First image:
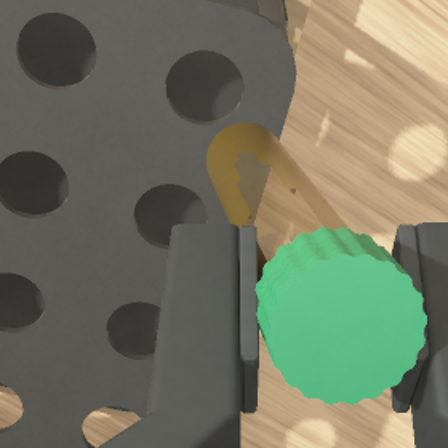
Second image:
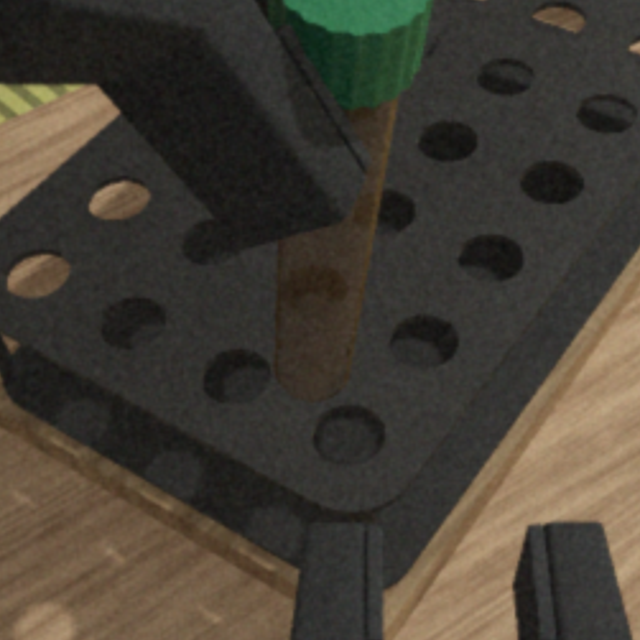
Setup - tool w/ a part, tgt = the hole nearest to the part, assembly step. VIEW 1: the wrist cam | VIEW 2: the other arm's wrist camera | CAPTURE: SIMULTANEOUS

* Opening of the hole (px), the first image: (204, 88)
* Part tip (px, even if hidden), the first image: (244, 159)
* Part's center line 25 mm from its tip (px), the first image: (267, 198)
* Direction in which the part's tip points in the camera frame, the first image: [-0.12, -0.30, 0.95]
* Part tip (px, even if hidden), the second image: (311, 370)
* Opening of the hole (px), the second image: (348, 434)
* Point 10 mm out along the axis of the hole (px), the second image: (345, 402)
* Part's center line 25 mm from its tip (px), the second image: (320, 283)
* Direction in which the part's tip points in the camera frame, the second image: [-0.10, 0.32, 0.94]
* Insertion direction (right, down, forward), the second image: [0.04, 0.49, 0.87]
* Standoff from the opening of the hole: 26 mm
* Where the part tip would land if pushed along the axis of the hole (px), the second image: (324, 459)
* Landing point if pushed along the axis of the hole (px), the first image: (242, 100)
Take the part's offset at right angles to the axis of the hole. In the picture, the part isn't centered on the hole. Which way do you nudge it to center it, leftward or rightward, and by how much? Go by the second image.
Rightward, 5 mm
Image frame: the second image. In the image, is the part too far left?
Yes
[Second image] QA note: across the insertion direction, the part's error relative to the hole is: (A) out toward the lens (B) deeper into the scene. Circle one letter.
A
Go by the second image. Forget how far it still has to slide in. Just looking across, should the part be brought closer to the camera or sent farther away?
farther away
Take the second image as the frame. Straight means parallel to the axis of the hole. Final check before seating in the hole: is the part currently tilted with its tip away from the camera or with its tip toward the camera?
It is tilted with its tip 11° away from the camera.
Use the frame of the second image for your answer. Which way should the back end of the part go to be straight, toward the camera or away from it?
Away from the camera, by 11°.
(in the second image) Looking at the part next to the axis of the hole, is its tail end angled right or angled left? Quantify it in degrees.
7° right
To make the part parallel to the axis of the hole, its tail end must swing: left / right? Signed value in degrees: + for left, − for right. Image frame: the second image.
7
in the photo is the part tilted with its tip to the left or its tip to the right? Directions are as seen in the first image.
left
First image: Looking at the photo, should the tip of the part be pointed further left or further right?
It should be pointed further right.
